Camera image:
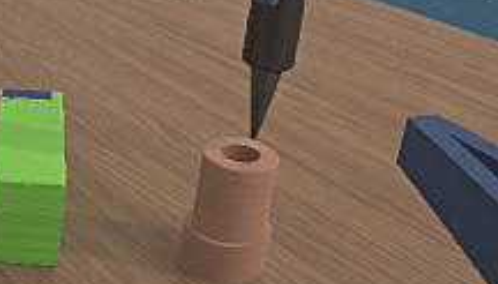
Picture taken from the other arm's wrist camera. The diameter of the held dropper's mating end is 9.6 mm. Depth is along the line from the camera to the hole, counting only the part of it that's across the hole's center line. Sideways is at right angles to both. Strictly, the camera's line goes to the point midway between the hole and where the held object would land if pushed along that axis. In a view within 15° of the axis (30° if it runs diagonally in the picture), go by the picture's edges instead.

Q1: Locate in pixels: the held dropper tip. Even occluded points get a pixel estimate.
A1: (253, 138)
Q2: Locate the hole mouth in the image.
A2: (241, 153)
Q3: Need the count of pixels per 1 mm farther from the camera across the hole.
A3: 1.5
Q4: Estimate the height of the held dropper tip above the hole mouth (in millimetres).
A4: 4.3
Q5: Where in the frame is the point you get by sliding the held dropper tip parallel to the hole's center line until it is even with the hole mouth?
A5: (250, 152)
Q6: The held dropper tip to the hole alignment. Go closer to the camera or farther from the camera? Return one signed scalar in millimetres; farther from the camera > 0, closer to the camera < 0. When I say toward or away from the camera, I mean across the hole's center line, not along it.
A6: -1.7
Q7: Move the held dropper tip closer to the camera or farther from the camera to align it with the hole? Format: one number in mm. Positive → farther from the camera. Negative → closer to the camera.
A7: -1.7
